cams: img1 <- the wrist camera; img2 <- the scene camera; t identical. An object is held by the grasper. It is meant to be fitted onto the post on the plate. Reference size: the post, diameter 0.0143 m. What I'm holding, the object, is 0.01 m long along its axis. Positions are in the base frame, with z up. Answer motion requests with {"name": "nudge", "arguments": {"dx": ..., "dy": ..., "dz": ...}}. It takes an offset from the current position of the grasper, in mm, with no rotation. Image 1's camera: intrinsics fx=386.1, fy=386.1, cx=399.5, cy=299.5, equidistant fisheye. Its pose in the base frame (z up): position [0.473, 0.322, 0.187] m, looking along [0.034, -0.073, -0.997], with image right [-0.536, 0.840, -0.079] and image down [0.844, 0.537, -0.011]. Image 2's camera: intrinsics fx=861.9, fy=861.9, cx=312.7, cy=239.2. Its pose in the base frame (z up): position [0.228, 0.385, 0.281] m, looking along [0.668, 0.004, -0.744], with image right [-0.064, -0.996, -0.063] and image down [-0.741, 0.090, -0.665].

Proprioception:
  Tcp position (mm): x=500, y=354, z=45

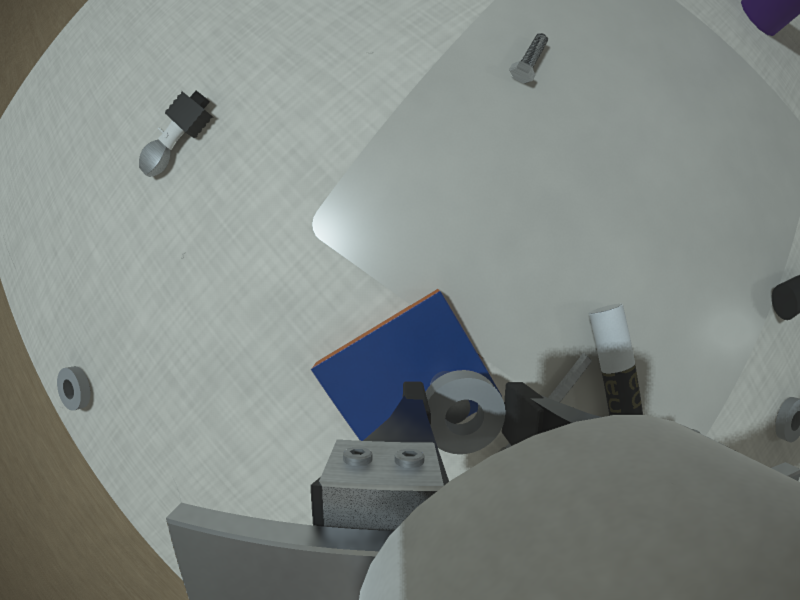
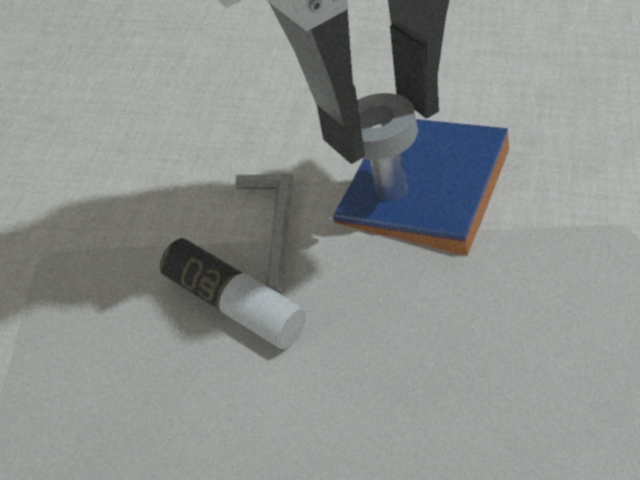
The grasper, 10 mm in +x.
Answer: {"name": "nudge", "arguments": {"dx": 10, "dy": 0, "dz": 0}}

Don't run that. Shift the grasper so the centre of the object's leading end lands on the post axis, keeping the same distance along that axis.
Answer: {"name": "nudge", "arguments": {"dx": 3, "dy": -1, "dz": 0}}
